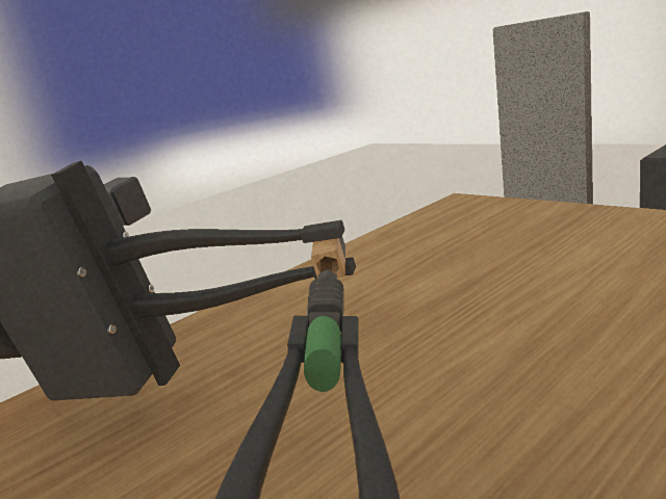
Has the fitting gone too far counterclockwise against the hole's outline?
No
